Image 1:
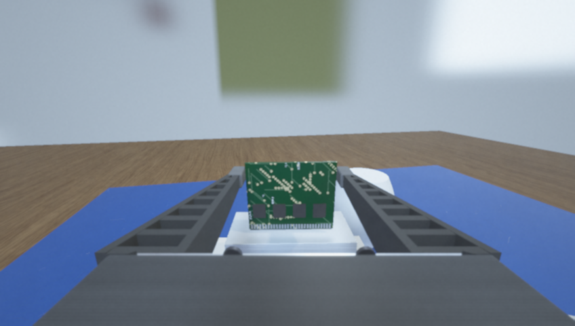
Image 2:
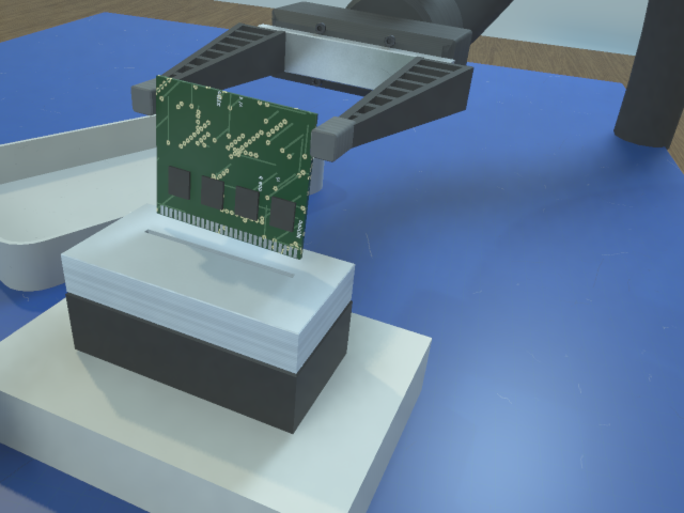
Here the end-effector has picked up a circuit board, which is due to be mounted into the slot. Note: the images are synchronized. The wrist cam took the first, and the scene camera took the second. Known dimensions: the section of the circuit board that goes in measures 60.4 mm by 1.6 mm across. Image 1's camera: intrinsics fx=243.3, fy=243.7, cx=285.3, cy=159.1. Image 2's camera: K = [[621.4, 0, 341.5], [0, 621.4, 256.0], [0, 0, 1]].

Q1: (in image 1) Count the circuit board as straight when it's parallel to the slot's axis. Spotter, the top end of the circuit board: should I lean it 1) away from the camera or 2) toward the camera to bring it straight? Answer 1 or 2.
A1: 1
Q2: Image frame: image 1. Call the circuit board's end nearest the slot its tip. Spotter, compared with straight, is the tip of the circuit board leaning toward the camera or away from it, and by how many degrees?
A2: Away from the camera, 4.6°
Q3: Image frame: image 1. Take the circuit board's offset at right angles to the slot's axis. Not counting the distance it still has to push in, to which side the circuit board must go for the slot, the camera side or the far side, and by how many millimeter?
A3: To the far side, 6.1 mm.
